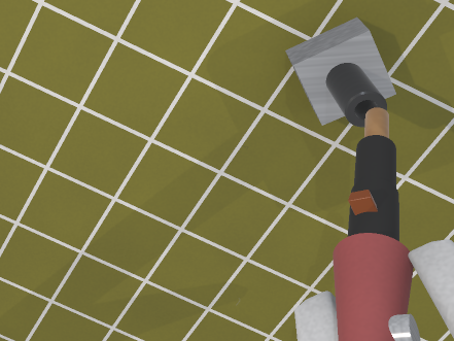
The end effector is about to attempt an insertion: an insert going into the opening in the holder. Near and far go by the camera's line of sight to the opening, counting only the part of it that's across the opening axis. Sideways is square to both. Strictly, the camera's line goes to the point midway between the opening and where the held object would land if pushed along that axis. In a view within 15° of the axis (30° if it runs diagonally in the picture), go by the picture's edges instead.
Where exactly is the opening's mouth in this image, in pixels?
x=366, y=110

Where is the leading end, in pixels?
x=377, y=116

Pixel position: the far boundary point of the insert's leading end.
x=382, y=124

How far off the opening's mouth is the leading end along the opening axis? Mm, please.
4.4 mm

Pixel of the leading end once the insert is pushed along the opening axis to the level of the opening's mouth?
x=371, y=107

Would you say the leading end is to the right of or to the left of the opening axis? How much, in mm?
right, 1.1 mm

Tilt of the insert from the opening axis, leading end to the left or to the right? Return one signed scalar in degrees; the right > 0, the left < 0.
18.6
